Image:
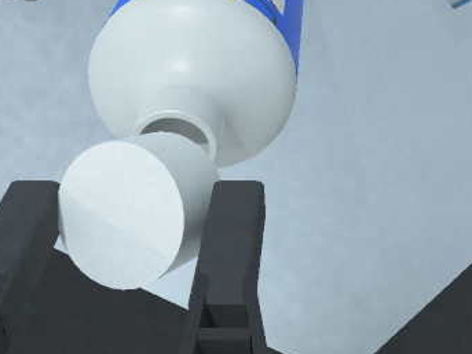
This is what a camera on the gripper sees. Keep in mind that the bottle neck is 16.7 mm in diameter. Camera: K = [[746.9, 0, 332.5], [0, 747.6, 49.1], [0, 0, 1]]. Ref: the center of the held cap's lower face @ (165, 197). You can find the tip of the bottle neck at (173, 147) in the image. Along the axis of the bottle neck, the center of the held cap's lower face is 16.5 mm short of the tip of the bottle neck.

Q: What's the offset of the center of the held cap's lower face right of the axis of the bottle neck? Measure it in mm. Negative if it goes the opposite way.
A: 1.1

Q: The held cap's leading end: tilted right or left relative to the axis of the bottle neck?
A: right

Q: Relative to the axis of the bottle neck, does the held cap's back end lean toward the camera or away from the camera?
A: toward

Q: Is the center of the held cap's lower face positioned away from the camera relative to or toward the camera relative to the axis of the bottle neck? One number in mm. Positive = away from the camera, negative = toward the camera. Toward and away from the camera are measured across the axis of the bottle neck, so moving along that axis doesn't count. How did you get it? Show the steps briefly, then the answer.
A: Leading end at (165, 197), bottle neck at (173, 147)
Gap along the axis ≈ 16.5 mm
Pushed straight on, it lands at (182, 139)
Its miss has a component of 9.6 px toward the camera
Scale that way ≈ 4.23 px/mm
Offset = 9.6 / 4.23 = 2.3 mm
Answer: -2.3
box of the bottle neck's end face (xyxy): [130, 111, 217, 181]
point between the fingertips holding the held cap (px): (140, 199)
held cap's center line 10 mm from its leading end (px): (131, 210)
